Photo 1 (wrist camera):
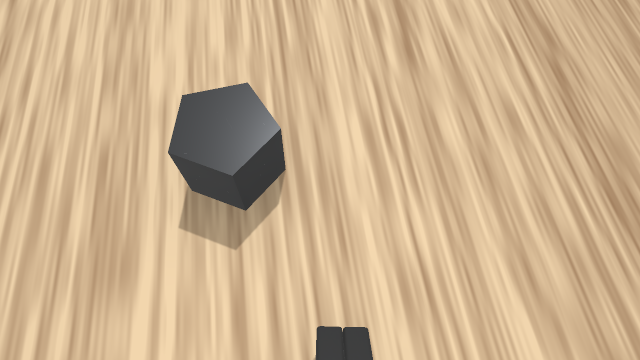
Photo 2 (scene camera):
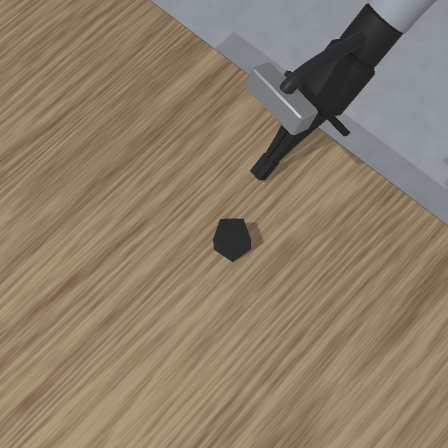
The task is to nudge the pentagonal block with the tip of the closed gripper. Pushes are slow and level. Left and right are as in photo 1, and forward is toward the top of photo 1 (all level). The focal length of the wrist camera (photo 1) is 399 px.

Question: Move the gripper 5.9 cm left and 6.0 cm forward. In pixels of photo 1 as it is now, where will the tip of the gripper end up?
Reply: (186, 179)

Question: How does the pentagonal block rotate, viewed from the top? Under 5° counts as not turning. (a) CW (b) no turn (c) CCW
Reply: a

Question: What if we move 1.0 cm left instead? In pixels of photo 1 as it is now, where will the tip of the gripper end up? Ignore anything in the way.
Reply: (309, 343)

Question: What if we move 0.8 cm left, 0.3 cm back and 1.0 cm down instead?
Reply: (317, 355)

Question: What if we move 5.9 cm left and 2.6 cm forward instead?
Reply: (174, 264)
